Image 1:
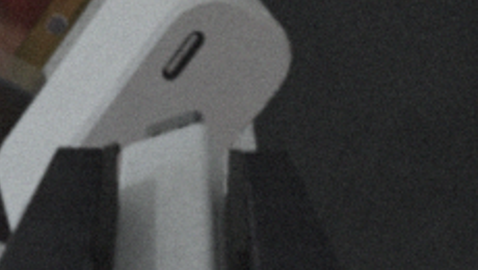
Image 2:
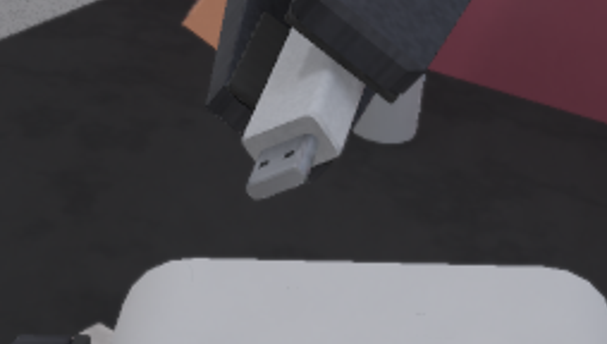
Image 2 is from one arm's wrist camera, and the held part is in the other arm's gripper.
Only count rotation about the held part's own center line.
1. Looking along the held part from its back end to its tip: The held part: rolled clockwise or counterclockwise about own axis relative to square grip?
Counterclockwise

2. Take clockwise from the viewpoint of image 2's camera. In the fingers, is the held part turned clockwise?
Yes

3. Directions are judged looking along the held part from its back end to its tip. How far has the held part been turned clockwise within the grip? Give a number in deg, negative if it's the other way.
-22

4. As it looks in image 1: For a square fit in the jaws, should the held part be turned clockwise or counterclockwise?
Clockwise

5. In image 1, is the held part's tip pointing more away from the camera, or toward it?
Away
